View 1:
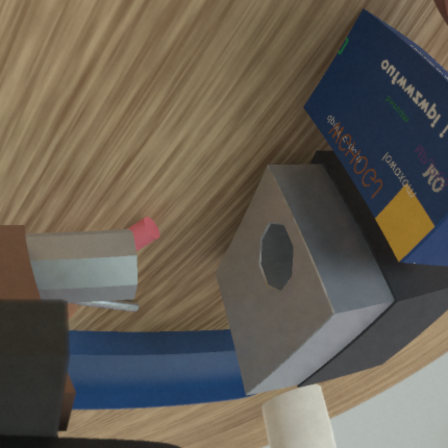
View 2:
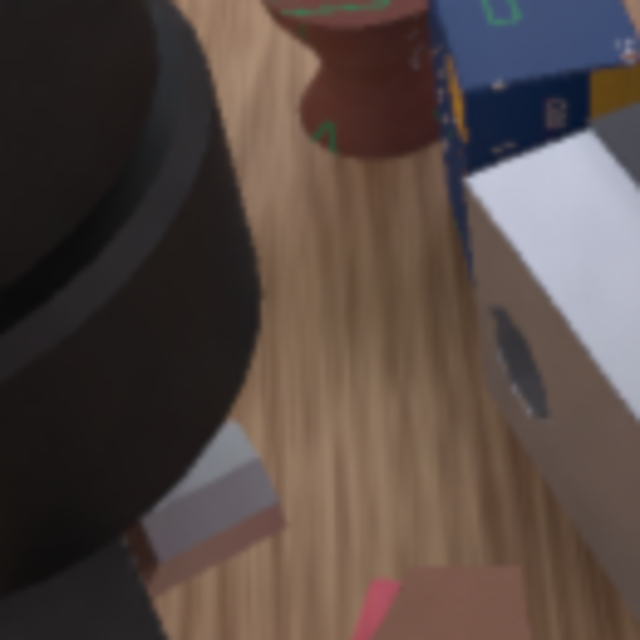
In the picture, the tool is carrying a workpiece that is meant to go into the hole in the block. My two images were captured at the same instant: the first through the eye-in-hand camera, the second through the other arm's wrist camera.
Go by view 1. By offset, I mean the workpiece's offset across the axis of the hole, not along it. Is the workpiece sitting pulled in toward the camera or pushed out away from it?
Pulled in toward the camera, 1.0 mm.
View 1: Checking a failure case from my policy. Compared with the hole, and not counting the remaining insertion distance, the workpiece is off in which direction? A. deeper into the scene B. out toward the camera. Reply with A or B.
B
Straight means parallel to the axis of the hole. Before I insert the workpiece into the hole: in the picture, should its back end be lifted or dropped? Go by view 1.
Lifted
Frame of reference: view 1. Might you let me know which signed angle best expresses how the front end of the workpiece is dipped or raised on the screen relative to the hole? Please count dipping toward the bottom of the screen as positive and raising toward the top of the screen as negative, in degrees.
-2°
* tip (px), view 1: [131, 263]
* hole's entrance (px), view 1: [275, 256]
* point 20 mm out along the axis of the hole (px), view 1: [214, 261]
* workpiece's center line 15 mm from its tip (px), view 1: [75, 266]
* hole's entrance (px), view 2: [518, 364]
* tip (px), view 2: [259, 473]
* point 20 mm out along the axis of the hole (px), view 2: [404, 414]
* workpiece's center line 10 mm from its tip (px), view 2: [201, 502]
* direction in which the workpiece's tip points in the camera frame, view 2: [0.84, -0.46, 0.28]
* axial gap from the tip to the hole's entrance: 44.3 mm
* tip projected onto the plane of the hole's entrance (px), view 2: [514, 359]
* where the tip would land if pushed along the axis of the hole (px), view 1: [276, 254]
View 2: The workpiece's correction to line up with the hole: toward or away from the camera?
Toward
